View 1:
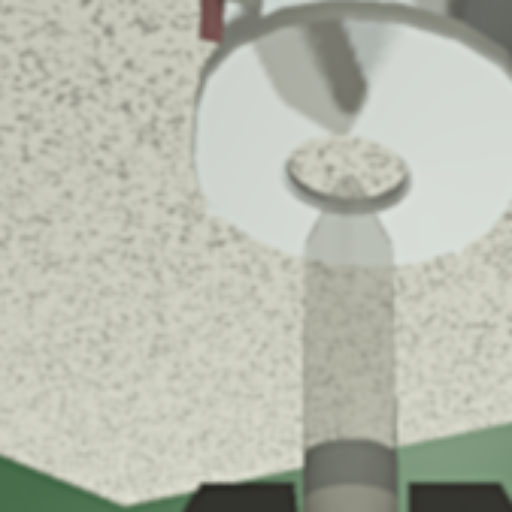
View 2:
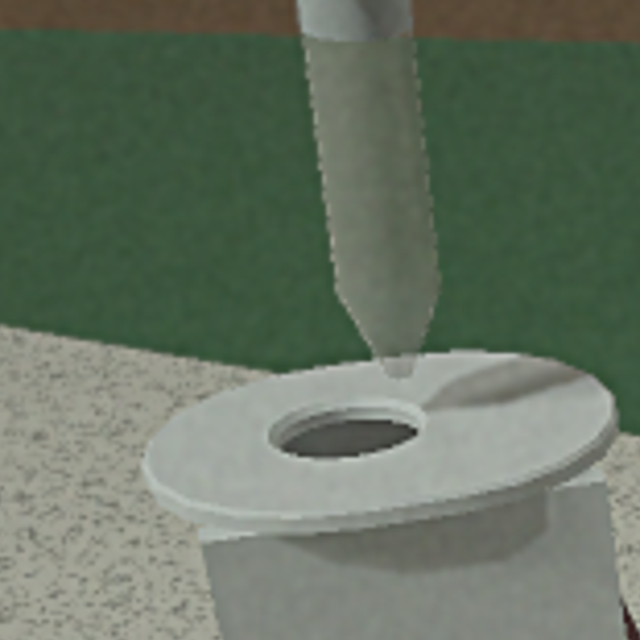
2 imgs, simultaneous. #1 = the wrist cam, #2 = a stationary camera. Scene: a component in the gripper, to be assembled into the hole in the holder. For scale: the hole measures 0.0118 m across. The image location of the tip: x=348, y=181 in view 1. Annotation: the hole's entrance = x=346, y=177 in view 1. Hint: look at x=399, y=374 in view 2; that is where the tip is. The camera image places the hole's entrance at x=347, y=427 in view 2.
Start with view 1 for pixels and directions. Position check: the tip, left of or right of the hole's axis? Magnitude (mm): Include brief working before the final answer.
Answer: Tip at x=348, y=181, hole at x=346, y=177
Gap along the axis ≈ 3.7 mm
Pushed straight in, it lands at x=350, y=147
Its miss has a component of 2.1 px right
Scale that way ≈ 10.45 px/mm
Offset = 2.1 / 10.45 = 0.2 mm
So: Right, 0.2 mm
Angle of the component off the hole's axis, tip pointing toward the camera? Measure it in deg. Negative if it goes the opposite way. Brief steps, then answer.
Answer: If it were straight, the component would be seen about 56° from end-on
It's seen about 54° from end-on
Its tail end leans 56 - 54 = 2° toward the camera, so its tip points away from the camera
So: -2
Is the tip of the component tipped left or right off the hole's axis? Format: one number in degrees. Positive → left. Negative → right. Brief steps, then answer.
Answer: Tip at x=348, y=181
30 mm back along its center line: x=350, y=478
If it were straight, that would be at x=325, y=481
The difference has a component of 24.5 px right
At about 11.55 px/mm, that's 24.5 / 11.55 = 2.1 mm
Its tail end leans asin(2.1 / 30) = 4° that way, so its tip points left
So: 4
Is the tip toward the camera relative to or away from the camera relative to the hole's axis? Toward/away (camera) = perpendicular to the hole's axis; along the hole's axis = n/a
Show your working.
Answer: View 1: tip at x=348, y=181, hole at x=346, y=177
View 2: tip at x=399, y=374, hole at x=347, y=427
Let g be the gap along the axis, d the offset away from view 1's camera, and s the offset to the right in view 1
s ≈ 0.2 mm
In view 1 it looks 0.3 mm out along the axis: 0.83 g + 0.56 d = 0.3
In view 2 it looks 4.9 mm across the axis (right is positive): -0.99 d + 0.16 s = 4.9
Solving: g = 3.7 mm, d = -4.9 mm
So: Toward
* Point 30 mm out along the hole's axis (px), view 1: x=324, y=462
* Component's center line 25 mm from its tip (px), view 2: x=362, y=65
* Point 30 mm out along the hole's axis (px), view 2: x=278, y=51
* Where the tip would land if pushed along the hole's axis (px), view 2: x=406, y=416
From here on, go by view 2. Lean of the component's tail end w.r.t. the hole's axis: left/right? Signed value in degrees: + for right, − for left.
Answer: 2
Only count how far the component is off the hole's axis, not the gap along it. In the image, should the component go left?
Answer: Yes
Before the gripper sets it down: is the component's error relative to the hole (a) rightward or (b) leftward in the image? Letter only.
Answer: a
